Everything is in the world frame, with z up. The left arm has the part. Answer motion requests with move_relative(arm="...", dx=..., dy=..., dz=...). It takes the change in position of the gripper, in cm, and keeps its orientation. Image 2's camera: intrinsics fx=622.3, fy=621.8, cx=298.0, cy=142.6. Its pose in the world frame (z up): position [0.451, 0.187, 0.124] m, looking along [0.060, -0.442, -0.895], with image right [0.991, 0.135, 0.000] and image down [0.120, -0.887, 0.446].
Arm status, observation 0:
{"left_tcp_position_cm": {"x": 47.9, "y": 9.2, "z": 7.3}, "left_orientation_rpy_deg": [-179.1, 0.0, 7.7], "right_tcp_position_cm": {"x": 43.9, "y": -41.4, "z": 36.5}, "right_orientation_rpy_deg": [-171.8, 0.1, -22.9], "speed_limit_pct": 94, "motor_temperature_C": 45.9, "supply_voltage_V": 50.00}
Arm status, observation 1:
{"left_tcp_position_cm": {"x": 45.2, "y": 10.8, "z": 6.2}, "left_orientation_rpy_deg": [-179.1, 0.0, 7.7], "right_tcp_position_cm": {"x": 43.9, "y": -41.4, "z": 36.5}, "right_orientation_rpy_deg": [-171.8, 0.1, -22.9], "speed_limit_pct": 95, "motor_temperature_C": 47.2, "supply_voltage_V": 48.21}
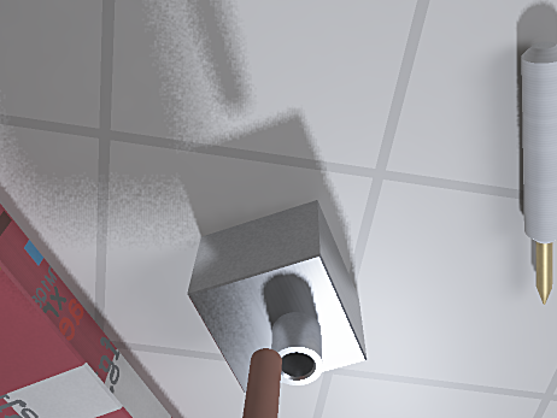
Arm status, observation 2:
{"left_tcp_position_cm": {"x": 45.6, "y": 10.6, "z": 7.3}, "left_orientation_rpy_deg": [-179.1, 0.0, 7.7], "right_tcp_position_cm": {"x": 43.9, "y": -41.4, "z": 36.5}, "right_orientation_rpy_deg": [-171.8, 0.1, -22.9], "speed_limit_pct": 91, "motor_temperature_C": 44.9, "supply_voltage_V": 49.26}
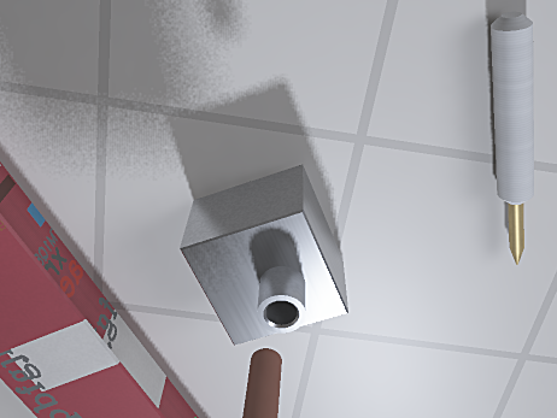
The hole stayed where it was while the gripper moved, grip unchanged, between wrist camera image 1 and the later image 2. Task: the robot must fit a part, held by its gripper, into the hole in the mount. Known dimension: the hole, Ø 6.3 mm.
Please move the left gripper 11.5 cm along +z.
move_relative(arm="left", dx=0.0, dy=0.0, dz=11.5)

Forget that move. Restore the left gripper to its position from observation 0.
move_relative(arm="left", dx=2.3, dy=-1.4, dz=0.0)
